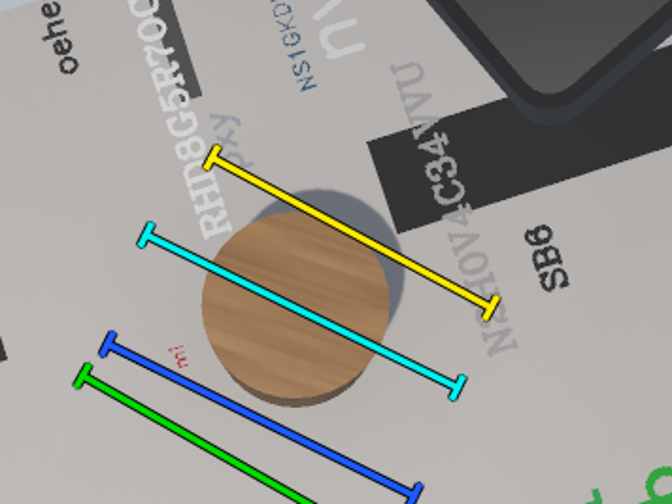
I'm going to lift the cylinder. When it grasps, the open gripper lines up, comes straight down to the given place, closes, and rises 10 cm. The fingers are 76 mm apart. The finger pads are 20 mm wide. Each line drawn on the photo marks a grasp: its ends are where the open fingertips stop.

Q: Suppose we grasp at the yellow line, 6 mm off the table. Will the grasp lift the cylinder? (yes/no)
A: no
